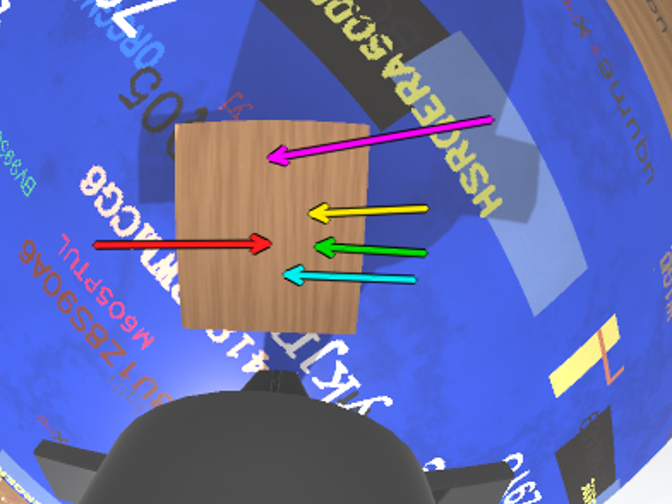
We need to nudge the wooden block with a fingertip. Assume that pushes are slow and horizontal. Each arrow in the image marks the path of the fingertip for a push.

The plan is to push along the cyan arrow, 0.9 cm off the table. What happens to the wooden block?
It slides, and turns clockwise by about 25° (seen from above).
